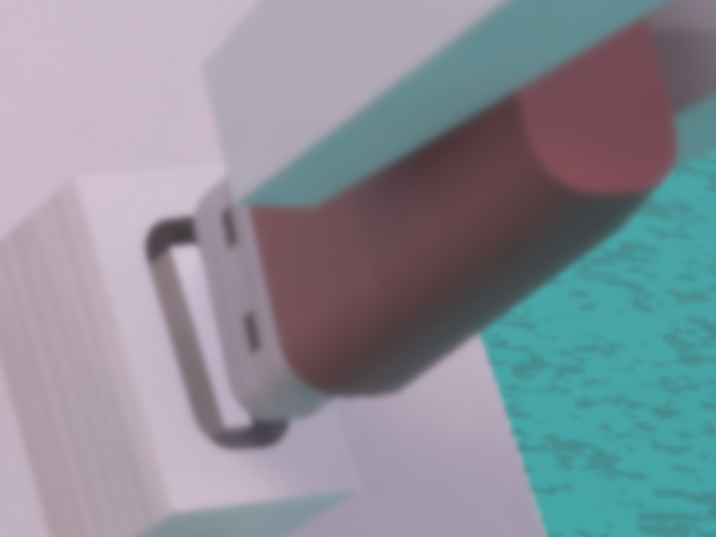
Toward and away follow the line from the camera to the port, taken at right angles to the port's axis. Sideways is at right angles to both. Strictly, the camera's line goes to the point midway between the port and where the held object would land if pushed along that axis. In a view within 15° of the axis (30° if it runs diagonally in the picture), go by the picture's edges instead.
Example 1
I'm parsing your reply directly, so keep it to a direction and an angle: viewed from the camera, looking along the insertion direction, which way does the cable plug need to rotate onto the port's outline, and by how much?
counterclockwise 5°
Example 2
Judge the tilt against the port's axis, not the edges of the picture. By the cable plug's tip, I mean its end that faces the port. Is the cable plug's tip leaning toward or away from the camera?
It's leaning away from the camera.
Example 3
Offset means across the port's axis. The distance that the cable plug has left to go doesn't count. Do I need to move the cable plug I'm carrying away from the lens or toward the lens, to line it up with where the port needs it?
I need to move it away from the lens.
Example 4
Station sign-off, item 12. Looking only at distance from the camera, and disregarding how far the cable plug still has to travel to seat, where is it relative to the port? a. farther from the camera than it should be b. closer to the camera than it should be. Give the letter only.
b
